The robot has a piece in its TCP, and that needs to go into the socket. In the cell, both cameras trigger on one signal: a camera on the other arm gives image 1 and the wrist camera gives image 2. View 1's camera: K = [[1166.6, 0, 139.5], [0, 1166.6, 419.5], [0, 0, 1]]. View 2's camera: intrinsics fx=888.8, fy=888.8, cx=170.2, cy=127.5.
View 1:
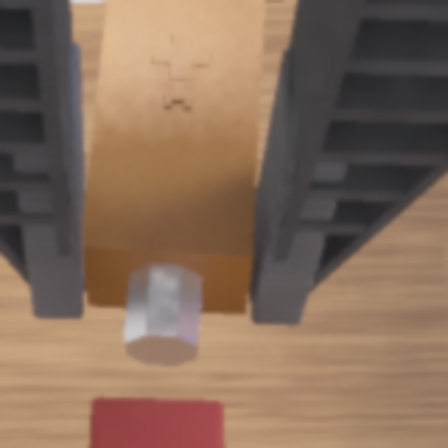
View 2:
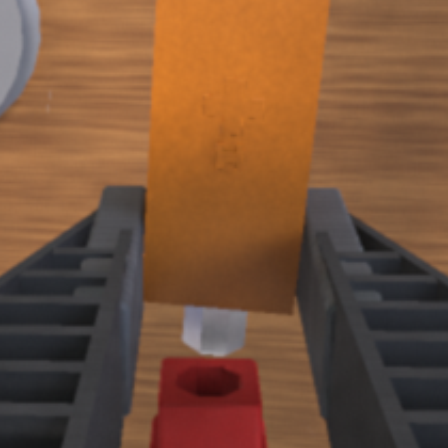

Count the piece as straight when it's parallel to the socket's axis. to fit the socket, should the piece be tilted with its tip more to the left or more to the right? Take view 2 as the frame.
right

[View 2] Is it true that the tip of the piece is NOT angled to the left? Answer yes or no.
no

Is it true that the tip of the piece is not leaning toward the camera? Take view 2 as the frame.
Yes

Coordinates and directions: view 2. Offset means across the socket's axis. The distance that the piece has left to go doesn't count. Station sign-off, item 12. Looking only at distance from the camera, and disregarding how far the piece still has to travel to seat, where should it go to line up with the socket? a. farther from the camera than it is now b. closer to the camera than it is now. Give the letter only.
a

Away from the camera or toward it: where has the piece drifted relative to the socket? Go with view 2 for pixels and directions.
Toward it
